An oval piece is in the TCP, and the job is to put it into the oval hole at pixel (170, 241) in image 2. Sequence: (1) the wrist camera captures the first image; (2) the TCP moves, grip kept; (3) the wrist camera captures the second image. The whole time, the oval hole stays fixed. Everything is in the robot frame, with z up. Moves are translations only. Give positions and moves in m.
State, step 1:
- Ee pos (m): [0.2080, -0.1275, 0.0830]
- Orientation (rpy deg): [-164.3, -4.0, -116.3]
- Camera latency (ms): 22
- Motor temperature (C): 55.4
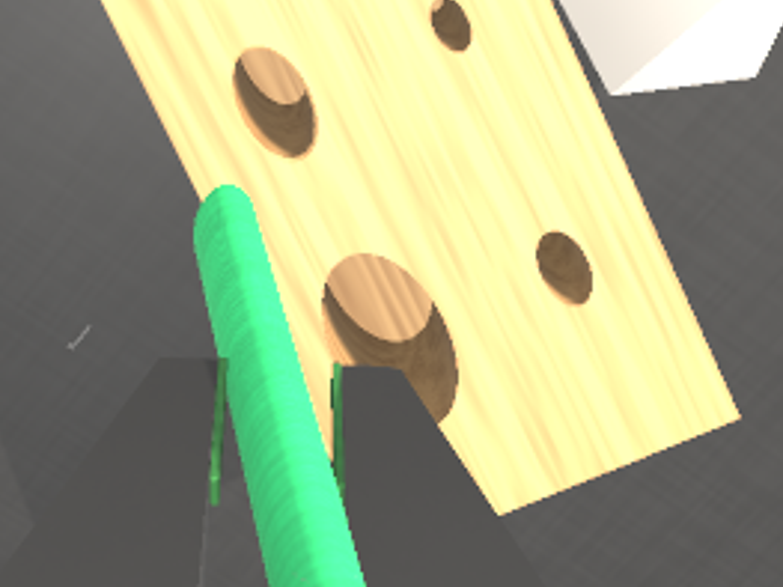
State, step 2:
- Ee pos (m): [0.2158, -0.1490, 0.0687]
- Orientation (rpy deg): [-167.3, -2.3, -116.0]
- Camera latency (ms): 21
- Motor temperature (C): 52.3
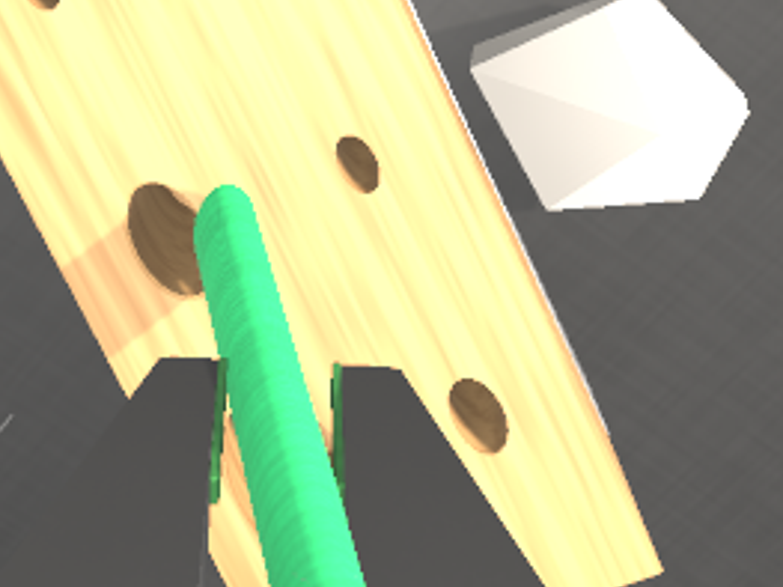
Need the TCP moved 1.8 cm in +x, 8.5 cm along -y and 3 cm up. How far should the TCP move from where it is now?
[0.0180, -0.0850, 0.0300]
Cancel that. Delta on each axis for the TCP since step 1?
[0.0078, -0.0215, -0.0143]
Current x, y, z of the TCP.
[0.2158, -0.1490, 0.0687]
